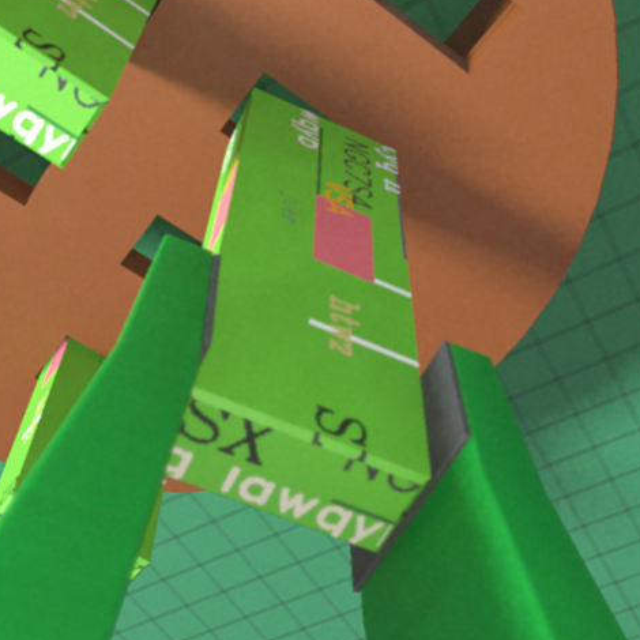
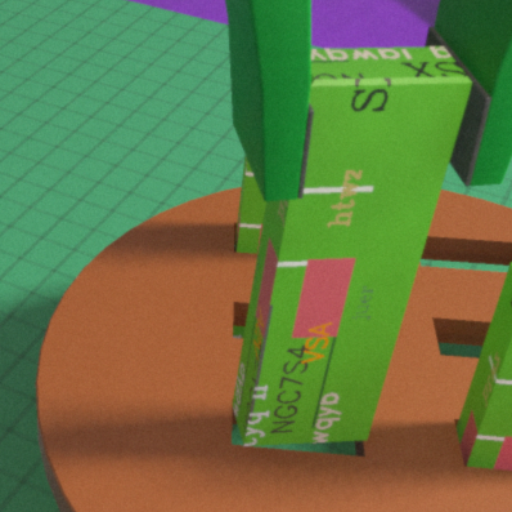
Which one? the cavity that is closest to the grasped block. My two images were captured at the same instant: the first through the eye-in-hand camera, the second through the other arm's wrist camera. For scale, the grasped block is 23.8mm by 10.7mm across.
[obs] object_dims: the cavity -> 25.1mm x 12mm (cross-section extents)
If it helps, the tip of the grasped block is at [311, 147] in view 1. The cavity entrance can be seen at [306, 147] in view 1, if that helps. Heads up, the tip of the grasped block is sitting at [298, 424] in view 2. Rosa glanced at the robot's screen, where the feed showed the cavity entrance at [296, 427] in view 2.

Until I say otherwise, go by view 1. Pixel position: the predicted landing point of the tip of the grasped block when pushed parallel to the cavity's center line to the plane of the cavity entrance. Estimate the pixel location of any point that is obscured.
[311, 142]
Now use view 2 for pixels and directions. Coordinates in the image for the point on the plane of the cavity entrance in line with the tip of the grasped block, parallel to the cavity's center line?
[296, 431]
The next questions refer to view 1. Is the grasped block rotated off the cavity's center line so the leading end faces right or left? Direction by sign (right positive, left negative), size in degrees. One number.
1.3
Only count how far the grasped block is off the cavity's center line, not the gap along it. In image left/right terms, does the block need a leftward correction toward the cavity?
Yes
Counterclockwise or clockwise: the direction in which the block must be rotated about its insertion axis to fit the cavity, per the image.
clockwise
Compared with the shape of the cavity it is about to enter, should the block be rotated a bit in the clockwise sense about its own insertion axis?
Yes
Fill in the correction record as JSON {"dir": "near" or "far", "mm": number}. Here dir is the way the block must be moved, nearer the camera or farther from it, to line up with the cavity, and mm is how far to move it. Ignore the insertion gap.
{"dir": "far", "mm": 0.9}
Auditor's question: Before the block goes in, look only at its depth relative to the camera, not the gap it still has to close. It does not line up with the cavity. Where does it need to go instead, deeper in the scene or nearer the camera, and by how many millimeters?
Deeper in the scene, 0.9 mm
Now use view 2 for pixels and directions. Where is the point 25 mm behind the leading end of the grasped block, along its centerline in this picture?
[320, 327]
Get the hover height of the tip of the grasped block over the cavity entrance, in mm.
2.0
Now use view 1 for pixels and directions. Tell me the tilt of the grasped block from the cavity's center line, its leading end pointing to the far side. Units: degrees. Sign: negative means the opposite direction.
0.8
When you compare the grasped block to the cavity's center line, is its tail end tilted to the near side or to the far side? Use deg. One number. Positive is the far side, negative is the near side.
-0.8
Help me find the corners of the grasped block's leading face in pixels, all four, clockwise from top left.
[257, 91], [389, 150], [362, 200], [233, 144]
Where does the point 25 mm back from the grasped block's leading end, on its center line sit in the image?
[306, 220]
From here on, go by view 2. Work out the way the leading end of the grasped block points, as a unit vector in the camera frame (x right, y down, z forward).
[-0.02, 0.78, 0.62]
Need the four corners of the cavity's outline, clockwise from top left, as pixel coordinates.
[232, 399], [359, 410], [365, 456], [231, 444]
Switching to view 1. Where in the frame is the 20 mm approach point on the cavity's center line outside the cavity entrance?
[305, 204]
